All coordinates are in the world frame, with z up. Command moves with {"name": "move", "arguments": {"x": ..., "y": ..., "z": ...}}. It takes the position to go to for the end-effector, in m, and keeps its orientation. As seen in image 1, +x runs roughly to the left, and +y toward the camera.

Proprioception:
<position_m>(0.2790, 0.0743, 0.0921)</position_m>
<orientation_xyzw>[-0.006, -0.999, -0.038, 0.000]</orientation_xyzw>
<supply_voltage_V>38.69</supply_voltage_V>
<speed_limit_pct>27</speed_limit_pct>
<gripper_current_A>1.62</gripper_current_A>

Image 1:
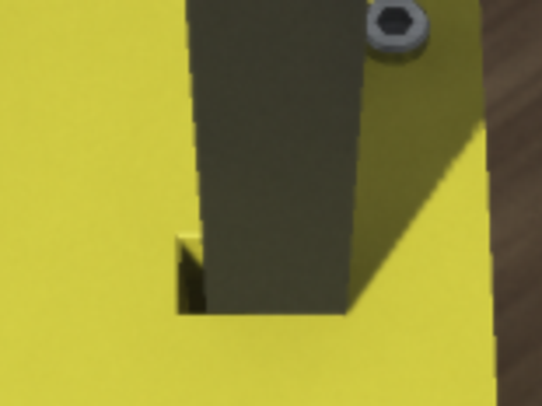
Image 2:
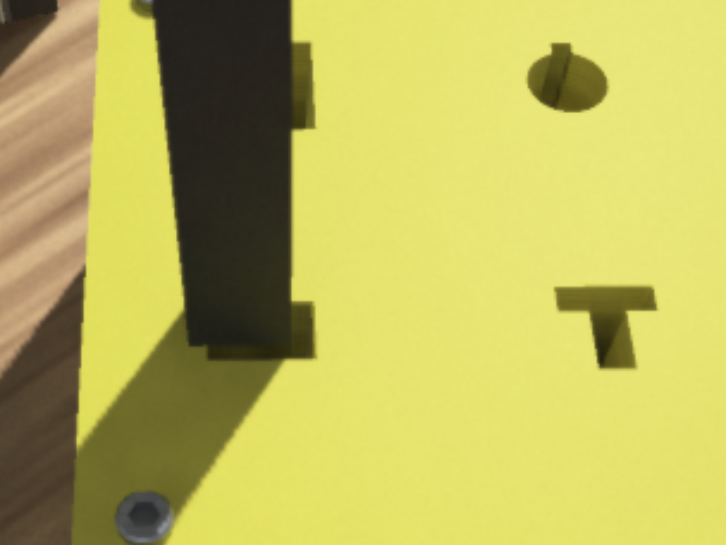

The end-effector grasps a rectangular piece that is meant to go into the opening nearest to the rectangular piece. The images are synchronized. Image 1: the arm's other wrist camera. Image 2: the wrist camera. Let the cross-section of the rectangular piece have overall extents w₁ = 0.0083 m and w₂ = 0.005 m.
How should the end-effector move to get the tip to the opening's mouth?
{"name": "move", "arguments": {"x": 0.2806, "y": 0.0737, "z": 0.0916}}
